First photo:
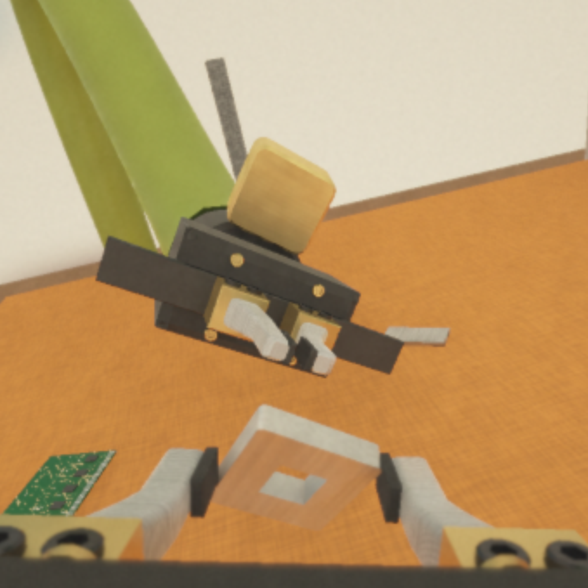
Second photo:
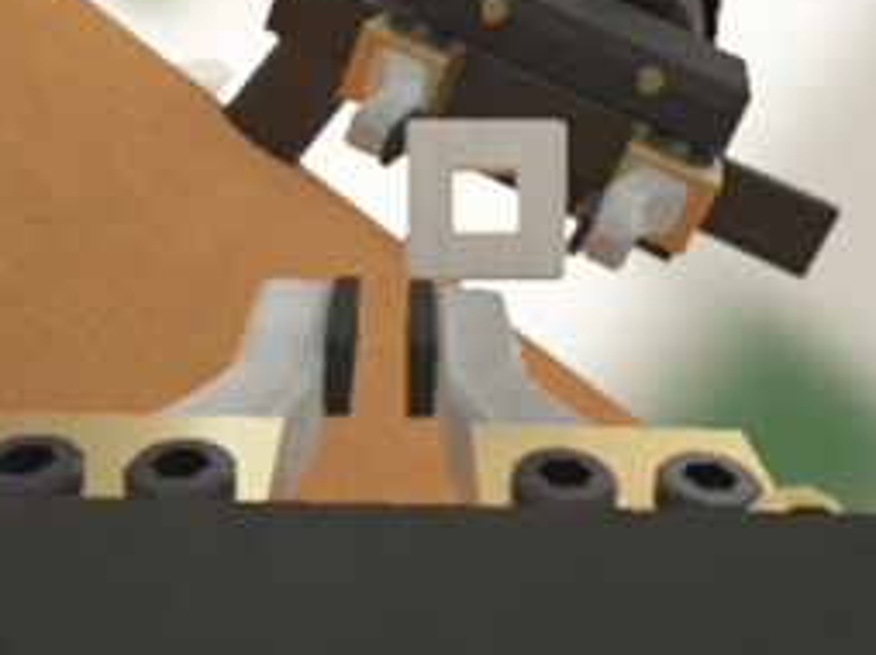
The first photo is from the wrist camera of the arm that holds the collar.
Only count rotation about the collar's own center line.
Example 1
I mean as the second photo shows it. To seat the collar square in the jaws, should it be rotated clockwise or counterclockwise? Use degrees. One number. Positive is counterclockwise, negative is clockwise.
-25

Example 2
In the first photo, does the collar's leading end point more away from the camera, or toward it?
away

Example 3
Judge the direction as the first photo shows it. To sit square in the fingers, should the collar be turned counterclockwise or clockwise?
counterclockwise

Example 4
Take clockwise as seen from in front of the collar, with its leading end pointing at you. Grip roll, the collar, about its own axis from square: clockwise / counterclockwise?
counterclockwise
